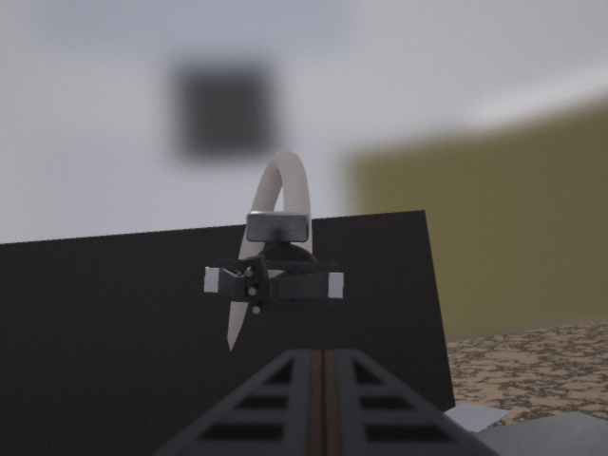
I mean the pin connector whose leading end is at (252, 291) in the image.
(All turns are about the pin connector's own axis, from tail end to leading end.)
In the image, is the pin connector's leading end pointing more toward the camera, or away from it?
toward

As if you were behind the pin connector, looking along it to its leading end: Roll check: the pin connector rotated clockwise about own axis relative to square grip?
yes
